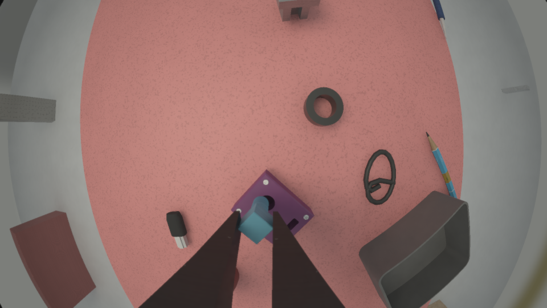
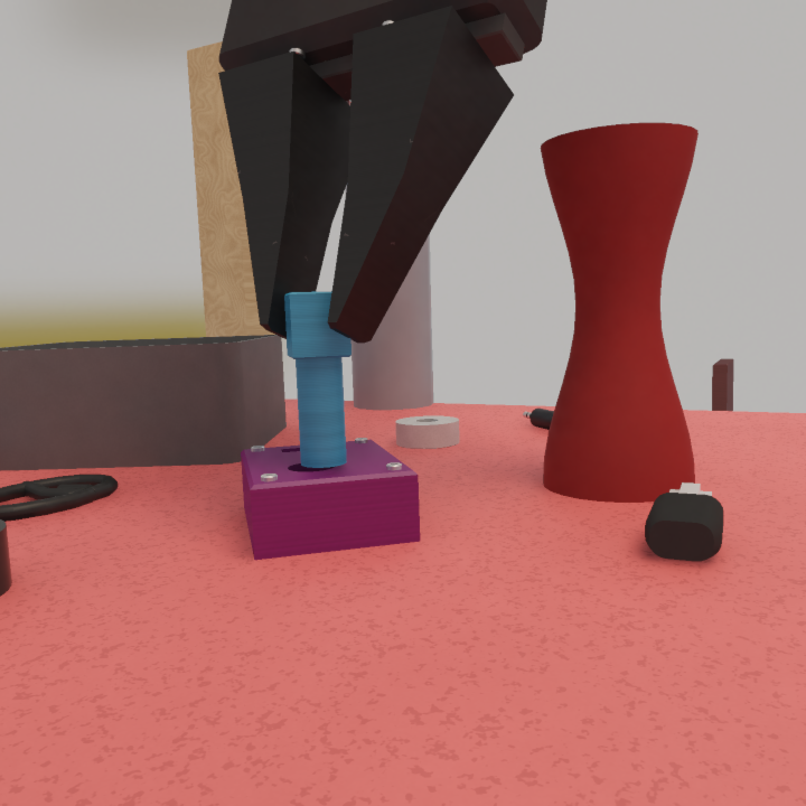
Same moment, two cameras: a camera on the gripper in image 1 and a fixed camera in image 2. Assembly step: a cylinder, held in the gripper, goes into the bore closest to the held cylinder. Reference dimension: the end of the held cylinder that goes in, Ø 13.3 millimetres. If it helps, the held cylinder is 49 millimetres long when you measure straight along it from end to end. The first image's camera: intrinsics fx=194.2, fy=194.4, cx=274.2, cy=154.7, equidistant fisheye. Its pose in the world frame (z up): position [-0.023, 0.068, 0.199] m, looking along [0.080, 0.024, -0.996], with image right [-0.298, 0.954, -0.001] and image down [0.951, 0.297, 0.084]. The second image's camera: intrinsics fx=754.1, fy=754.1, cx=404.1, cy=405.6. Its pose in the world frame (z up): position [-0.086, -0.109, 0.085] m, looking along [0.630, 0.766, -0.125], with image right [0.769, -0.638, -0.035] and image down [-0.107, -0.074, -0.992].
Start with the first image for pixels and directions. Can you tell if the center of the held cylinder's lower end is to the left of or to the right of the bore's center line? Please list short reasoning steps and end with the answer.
Leading end at (260, 203), bore at (266, 203)
Gap along the axis ≈ 1.5 mm
Pushed straight in, it lands at (261, 202)
Its miss has a component of 5.6 px left
Scale that way ≈ 1.17 px/mm
Offset = 5.6 / 1.17 = 4.8 mm
So: Left
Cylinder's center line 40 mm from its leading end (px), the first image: (256, 223)
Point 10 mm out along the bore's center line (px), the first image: (266, 207)
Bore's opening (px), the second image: (311, 466)
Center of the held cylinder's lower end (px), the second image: (323, 463)
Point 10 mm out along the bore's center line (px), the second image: (310, 433)
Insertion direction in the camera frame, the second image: [0.04, 0.99, 0.13]
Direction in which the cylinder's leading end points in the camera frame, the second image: [0.04, 0.99, 0.13]
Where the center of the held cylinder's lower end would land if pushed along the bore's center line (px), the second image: (324, 468)
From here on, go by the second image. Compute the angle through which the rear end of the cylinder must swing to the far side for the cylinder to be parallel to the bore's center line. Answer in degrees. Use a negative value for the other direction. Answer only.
0
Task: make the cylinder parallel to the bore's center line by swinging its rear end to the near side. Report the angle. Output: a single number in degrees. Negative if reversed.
0
